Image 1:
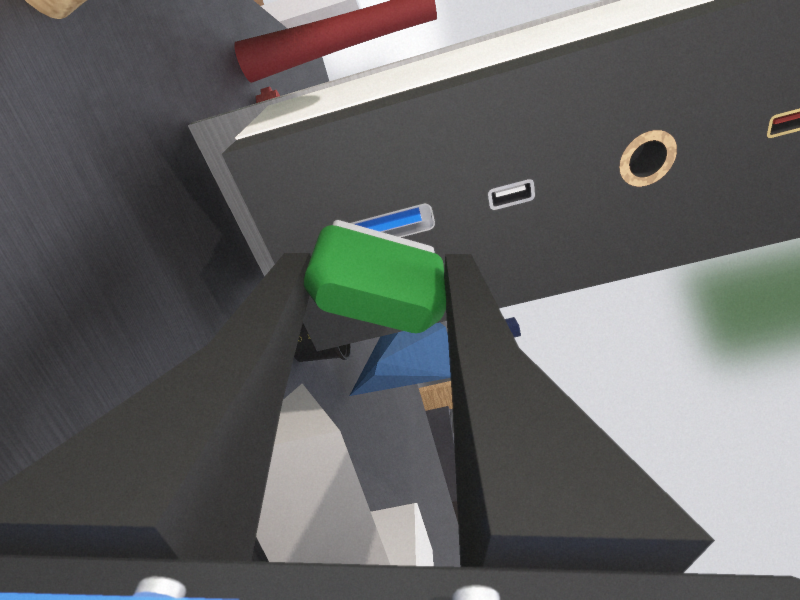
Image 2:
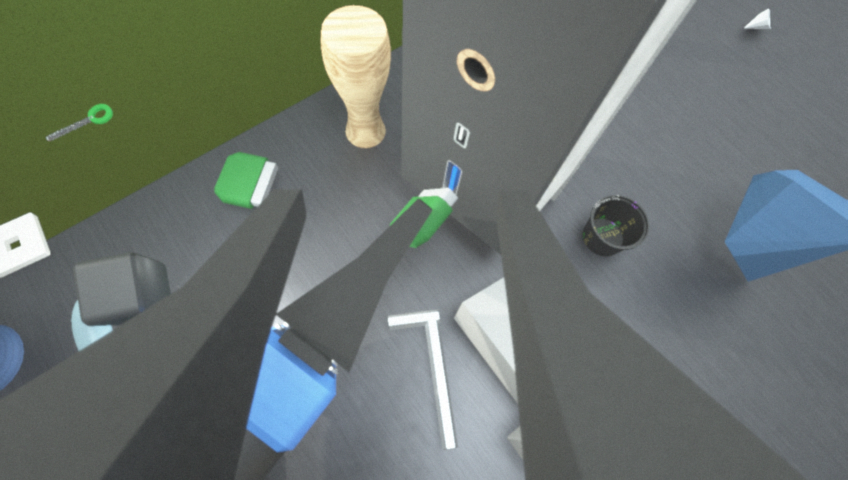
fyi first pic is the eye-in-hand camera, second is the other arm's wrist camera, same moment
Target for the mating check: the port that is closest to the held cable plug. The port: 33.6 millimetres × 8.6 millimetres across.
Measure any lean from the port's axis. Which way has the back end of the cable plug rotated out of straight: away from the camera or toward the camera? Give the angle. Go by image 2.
Away from the camera, 4°
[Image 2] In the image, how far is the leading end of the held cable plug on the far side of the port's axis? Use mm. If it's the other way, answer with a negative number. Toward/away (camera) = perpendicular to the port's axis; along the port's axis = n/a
0.5
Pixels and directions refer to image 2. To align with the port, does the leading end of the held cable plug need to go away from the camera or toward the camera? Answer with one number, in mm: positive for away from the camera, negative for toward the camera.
-0.5
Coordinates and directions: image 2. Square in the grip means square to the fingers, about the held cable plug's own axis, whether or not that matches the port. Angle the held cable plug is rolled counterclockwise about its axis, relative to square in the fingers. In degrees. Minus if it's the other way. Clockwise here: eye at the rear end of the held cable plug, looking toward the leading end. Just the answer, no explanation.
-18
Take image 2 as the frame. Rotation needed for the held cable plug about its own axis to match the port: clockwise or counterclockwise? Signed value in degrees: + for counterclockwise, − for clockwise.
31
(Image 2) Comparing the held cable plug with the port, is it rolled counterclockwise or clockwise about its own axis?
Clockwise
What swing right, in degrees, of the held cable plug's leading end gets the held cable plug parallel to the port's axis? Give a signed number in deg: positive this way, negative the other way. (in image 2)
3
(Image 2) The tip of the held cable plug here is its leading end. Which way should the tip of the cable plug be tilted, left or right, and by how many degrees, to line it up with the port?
Right, 3 degrees
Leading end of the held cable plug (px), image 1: [382, 243]
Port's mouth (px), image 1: [383, 228]
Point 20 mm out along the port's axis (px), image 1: [384, 256]
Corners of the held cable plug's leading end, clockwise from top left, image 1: [334, 218], [435, 247], [427, 267], [328, 240]
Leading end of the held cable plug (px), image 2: [440, 194]
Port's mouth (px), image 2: [451, 180]
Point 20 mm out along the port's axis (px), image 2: [428, 205]
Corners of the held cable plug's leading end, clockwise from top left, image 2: [422, 190], [449, 187], [459, 198], [432, 199]
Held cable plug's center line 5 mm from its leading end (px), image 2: [434, 200]
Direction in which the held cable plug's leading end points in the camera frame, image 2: [0.62, -0.75, 0.23]
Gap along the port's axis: 10.3 mm
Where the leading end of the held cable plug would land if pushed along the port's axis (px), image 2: [452, 181]
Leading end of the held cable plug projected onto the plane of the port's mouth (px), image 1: [381, 229]
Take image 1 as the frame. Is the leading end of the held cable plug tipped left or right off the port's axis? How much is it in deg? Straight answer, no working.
4 degrees right
